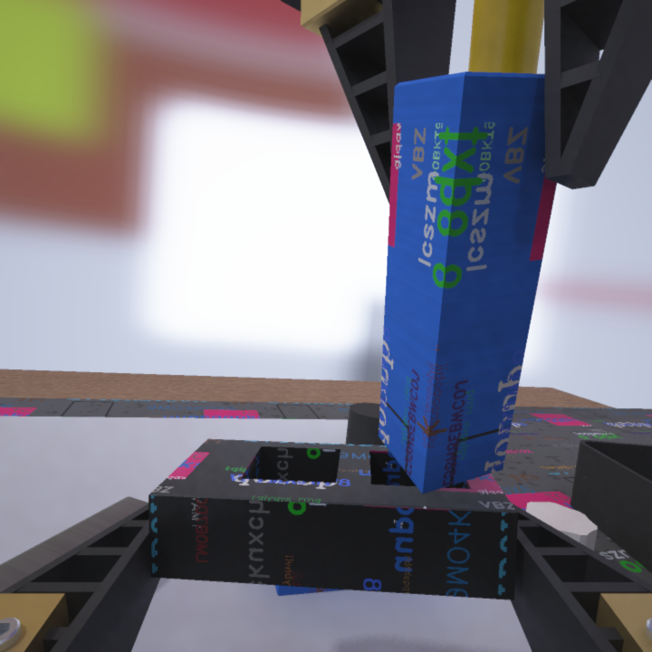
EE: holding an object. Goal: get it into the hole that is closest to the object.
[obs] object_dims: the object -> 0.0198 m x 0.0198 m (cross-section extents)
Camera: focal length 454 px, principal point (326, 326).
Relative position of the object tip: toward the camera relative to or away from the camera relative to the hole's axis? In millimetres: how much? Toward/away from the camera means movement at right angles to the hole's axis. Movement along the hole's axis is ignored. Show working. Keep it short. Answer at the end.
Tip at (437, 454), hole at (415, 467)
Gap along the axis ≈ 5.5 mm
Pushed straight in, it lands at (436, 477)
Its miss has a component of 7.8 px toward the camera
Scale that way ≈ 1.64 px/mm
Offset = 7.8 / 1.64 = 4.8 mm
=> toward, 4.8 mm
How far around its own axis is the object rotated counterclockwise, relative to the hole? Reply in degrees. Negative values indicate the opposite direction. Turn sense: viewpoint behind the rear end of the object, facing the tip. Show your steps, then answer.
Across its tip, its midline runs from (400, 464) to (471, 444)
Matched to the hole, that would run from (395, 452) to (479, 455)
So it's rolled about 25° counterclockwise
=> 25
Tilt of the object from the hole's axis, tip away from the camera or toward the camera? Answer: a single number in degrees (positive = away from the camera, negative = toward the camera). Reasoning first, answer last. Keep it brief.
If it were straight, the object would be seen about 71° from end-on
It's seen about 51° from end-on
Its rear end leans 71 - 51 = 20° toward the camera, so its tip points away from the camera
=> 20
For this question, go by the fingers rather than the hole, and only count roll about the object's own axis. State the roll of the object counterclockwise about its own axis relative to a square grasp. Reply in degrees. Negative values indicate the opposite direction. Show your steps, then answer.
Across its tip, its midline runs from (400, 464) to (471, 444)
Square in the fingers, that would run from (412, 474) to (459, 435)
So it's rolled about 24° clockwise
=> -24
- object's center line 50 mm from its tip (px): (461, 235)
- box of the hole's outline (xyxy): [369, 450, 471, 489]
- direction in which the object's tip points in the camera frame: [0.01, 0.91, 0.41]
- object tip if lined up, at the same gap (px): (415, 445)
